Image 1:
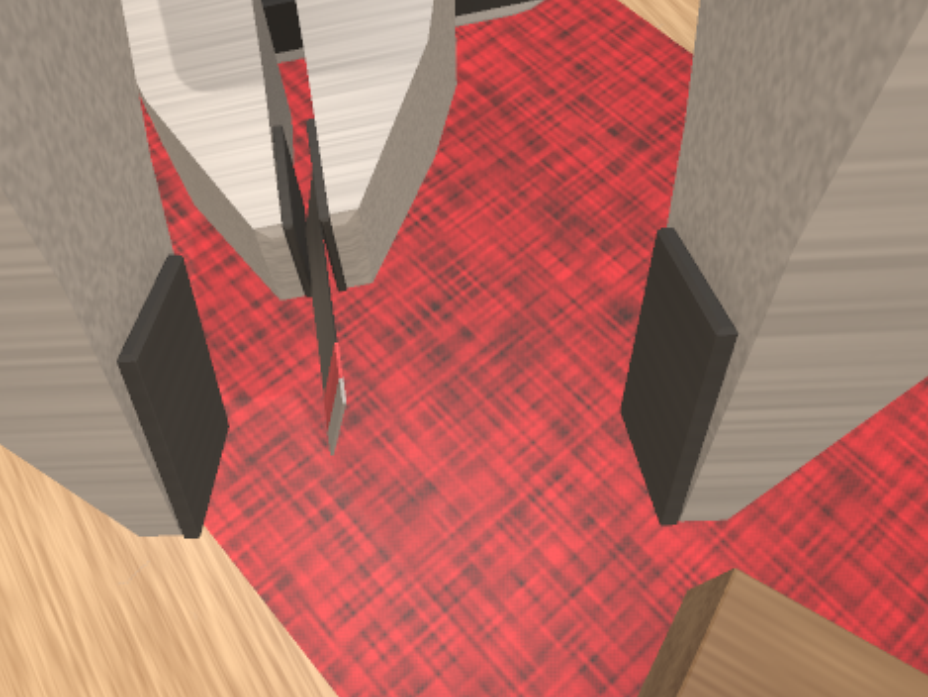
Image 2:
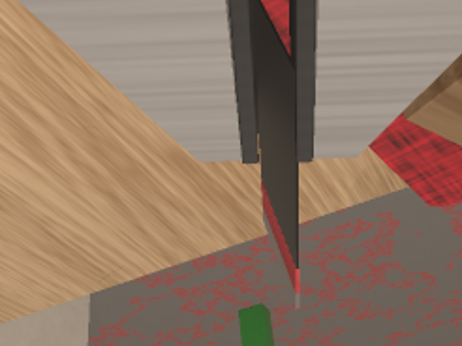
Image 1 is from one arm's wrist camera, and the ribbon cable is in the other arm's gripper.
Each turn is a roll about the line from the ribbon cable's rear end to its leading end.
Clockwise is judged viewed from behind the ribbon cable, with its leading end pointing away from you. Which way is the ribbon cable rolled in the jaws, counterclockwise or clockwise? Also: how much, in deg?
counterclockwise, 16.3 degrees
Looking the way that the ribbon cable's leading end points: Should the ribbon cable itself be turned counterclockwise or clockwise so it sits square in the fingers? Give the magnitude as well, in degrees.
clockwise, 16.3 degrees
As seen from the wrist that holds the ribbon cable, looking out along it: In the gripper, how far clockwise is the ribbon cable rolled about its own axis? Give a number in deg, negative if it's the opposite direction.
-16.3
